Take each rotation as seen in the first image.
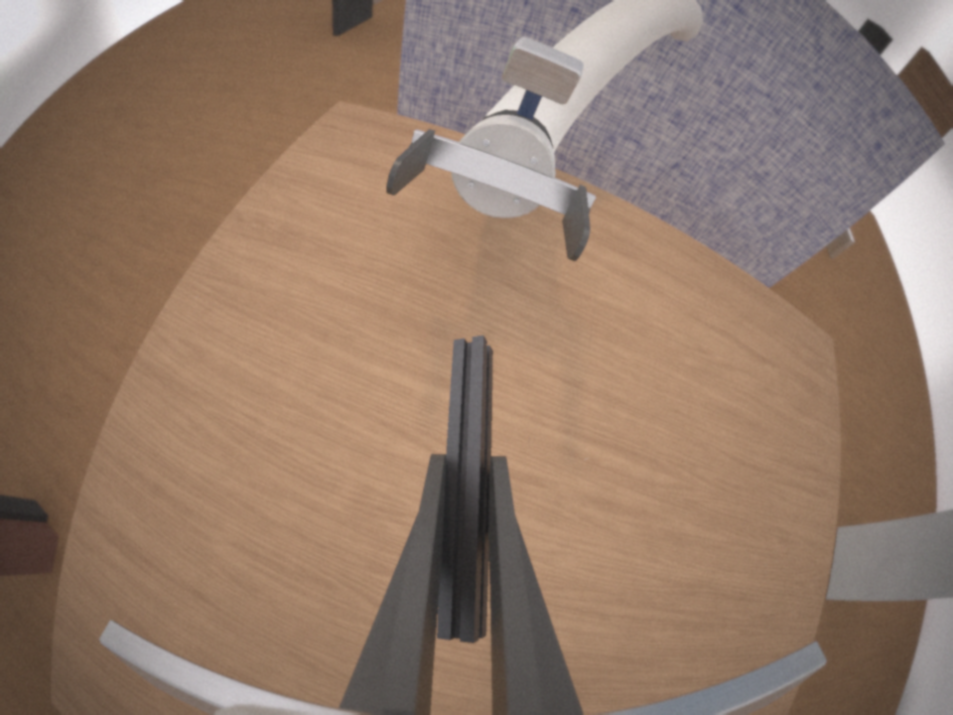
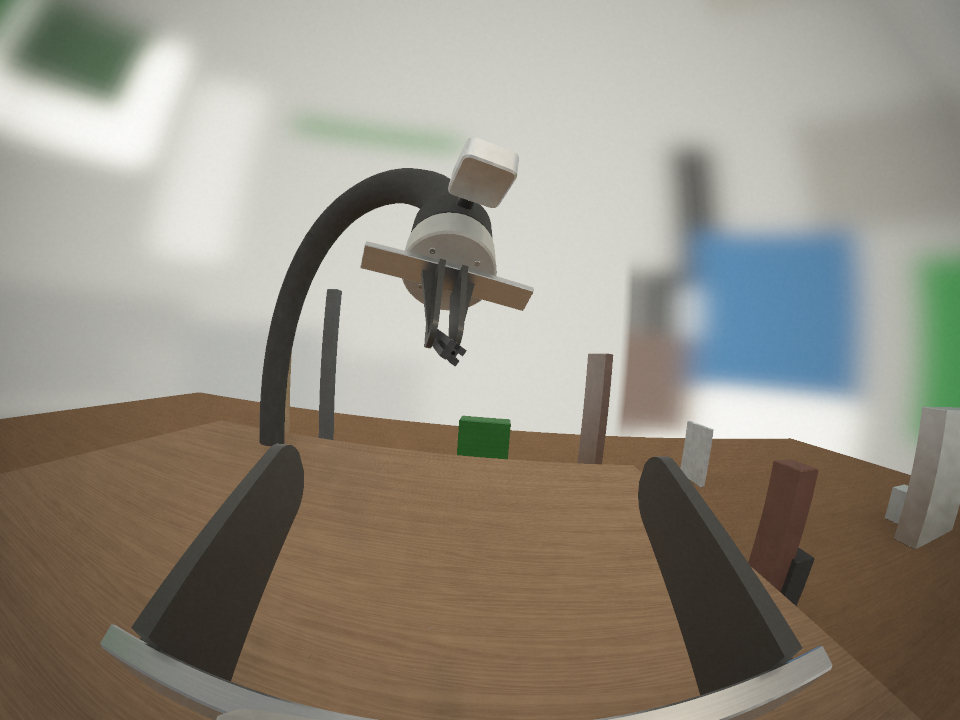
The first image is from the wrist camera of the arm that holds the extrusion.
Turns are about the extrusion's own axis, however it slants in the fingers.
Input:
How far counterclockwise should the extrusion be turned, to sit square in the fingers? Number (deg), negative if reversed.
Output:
-21

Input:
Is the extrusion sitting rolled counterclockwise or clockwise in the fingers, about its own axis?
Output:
counterclockwise
